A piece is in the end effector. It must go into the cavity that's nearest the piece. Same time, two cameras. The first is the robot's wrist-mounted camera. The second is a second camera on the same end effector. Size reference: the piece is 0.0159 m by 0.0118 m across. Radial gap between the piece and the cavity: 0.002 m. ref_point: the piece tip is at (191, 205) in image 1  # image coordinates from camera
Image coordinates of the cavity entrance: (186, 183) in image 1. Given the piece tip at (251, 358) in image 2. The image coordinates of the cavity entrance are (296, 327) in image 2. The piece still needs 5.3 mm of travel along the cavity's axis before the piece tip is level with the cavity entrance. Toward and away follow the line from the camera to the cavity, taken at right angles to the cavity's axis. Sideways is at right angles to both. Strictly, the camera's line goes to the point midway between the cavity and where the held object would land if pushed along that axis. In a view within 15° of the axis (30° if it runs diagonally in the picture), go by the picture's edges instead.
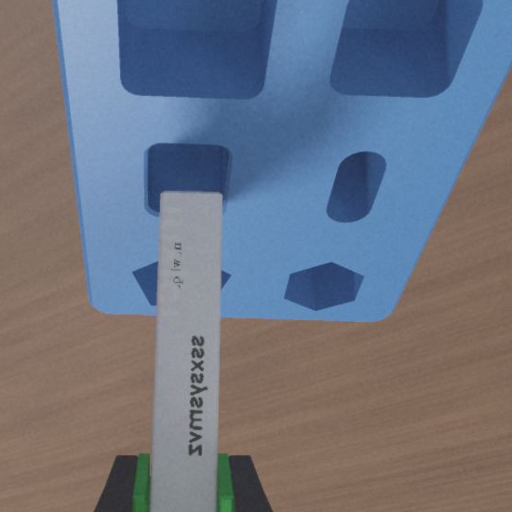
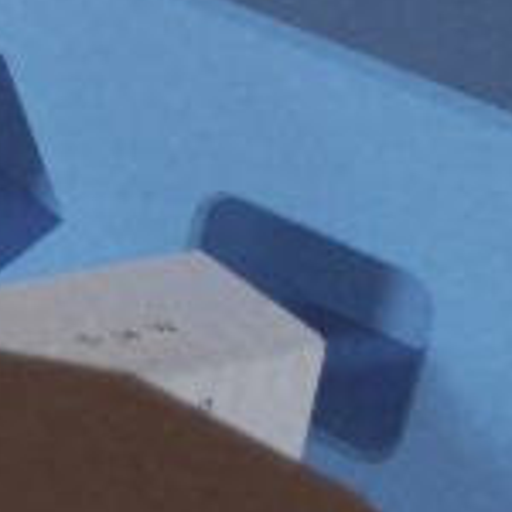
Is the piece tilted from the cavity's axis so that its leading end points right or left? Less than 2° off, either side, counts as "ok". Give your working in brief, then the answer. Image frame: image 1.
Leading end at (191, 205)
50 mm back along its center line: (184, 460)
If it were straight, that would be at (189, 436)
The difference has a component of 4.0 px left
At about 5.73 px/mm, that's 4.0 / 5.73 = 0.7 mm
Its rear end leans asin(0.7 / 50) = 1° that way, so its leading end points right
So: ok
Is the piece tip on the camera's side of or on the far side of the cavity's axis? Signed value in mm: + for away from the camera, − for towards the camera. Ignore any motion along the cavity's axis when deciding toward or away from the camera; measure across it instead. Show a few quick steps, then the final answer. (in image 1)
Image 1: leading end at (191, 205), cavity at (186, 183)
Image 2: leading end at (251, 358), cavity at (296, 327)
Let g be the gap along the axis, d the offset away from image 1's camera, and s the offset to the right in image 1
s ≈ 1.0 mm
In image 1 it looks 4.3 mm out along the axis: 0.73 g + 0.69 d = 4.3
In image 2 it looks 0.1 mm across the axis (down is positive): -0.77 d + 0.63 s = 0.1
Solving: g = 5.2 mm, d = 0.7 mm
So: 0.7
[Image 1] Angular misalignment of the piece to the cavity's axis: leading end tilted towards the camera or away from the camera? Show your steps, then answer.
If it were straight, the piece would be seen about 48° from end-on
It's seen about 69° from end-on
Its rear end leans 69 - 48 = 21° away from the camera, so its leading end points towards the camera
So: Towards
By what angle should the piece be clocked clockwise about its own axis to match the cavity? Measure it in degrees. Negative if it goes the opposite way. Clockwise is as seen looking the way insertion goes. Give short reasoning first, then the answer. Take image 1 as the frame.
Across its leading end, its midline runs from (165, 204) to (218, 205)
Matched to the cavity, that would run from (165, 204) to (217, 206)
So it's rolled about 2° counterclockwise
So: 2
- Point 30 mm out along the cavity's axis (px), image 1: (184, 306)
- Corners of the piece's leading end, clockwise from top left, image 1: (163, 190), (219, 191), (216, 218), (166, 217)
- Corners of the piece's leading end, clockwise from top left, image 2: (204, 255), (325, 342), (299, 464), (181, 373)
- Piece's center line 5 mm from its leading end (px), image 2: (199, 369)
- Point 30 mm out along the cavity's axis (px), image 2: (80, 465)
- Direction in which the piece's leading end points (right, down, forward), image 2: [0.87, -0.15, 0.47]
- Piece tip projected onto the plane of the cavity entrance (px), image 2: (286, 335)
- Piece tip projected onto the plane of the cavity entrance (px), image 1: (191, 185)
